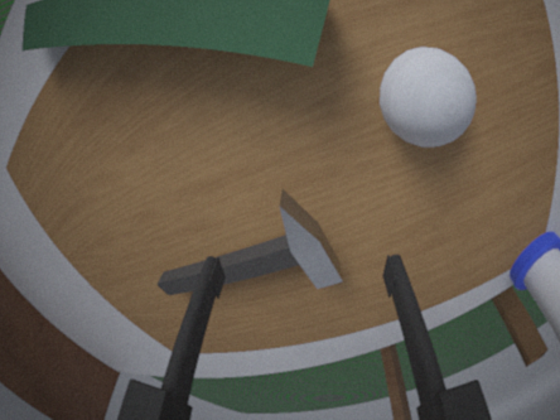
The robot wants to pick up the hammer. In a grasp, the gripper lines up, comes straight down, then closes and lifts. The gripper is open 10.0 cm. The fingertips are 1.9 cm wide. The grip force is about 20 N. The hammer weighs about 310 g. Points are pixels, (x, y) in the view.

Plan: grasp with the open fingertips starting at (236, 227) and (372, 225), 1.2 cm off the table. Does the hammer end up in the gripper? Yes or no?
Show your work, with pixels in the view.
Way in: clear.
The fingers overlap it by 1.0 cm from their tips.
Width at the pads: 2.4 cm
Once gripped, the pads press on it about 10° from head-on.
Weight: about 310 g
Center of mass: (301, 252), 2.6 cm horizontally from the middle of where it's gripped
The pads can hold that.
Answer: Yes
